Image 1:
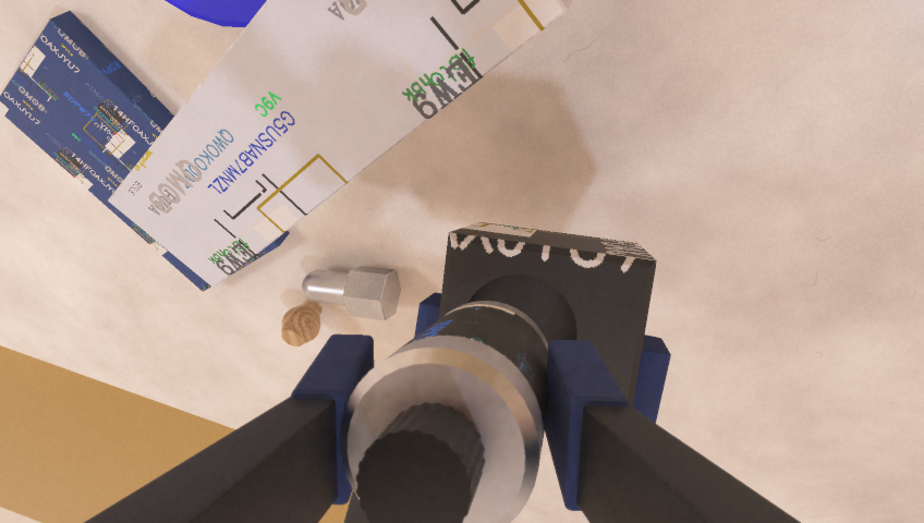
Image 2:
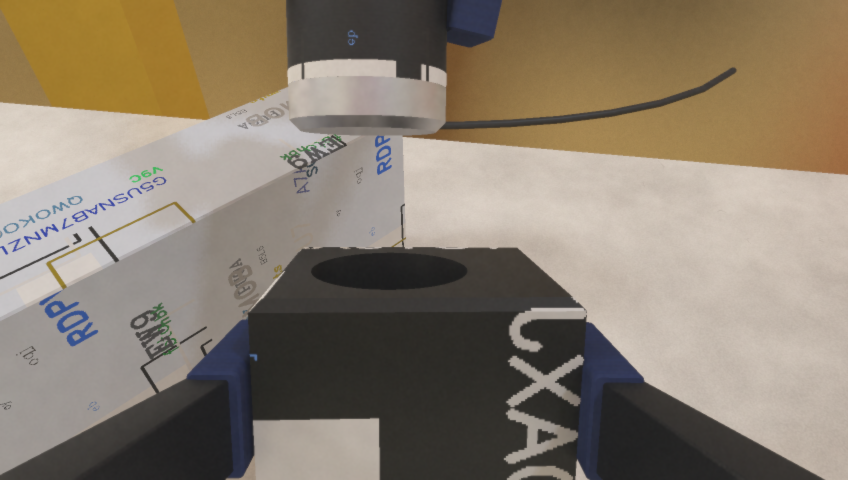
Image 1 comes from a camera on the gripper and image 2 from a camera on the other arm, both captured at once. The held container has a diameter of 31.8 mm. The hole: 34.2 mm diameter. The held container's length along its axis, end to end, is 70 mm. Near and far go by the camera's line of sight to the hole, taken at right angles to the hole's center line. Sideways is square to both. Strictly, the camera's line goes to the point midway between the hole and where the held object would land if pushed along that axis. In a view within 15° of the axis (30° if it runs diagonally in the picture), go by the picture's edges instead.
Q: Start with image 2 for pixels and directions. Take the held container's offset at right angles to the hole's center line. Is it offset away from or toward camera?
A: Toward

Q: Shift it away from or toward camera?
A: Away

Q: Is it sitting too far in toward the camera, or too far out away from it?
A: Too far in toward the camera

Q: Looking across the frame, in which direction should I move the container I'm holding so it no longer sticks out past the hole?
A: To the right.

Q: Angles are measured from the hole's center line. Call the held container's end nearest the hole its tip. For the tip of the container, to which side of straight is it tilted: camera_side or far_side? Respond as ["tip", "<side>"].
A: ["tip", "camera_side"]

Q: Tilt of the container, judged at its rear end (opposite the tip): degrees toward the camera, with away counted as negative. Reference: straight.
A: -3°

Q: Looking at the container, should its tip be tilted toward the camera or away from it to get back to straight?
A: away
